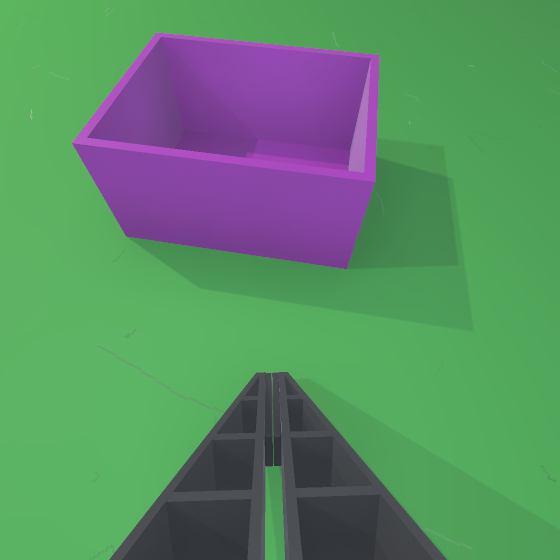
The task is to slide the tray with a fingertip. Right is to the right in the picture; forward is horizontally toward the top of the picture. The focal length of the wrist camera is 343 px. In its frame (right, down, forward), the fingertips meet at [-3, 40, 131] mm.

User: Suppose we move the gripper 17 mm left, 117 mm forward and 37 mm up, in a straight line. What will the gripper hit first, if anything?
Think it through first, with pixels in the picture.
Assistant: Path of the gripper's tip: [272, 385] to [238, 110]
Height above the table: 5 mm to 42 mm
After 64 mm, a finger hits the tray at [266, 216].
Answer: The tray

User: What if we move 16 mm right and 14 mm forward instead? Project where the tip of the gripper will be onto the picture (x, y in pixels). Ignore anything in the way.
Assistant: [311, 350]

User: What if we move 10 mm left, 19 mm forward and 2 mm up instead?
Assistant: [248, 336]

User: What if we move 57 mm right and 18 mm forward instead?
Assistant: [412, 341]

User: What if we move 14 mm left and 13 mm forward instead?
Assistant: [238, 351]

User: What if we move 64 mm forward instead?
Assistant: [273, 249]
